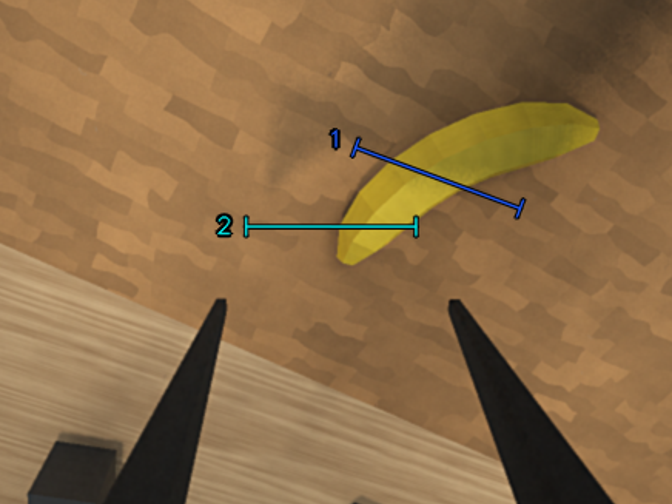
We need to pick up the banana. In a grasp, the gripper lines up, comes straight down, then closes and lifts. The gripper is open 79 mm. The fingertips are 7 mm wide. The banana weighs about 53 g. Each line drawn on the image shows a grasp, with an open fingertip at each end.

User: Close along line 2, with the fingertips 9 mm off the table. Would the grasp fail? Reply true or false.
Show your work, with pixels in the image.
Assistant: Open fingertips: [246, 226] and [416, 226]
Way in: clear.
The fingers overlap it by 15 mm from their tips.
They meet a corner or a slope.
That's too steep for friction to hold.
Answer: true
